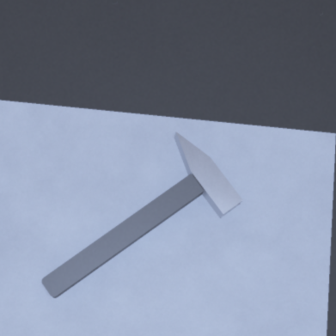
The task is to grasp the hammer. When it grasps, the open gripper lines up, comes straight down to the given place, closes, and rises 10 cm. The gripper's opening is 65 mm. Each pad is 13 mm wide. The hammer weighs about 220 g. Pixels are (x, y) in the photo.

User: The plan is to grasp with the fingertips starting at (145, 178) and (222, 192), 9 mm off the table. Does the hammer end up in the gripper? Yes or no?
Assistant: No
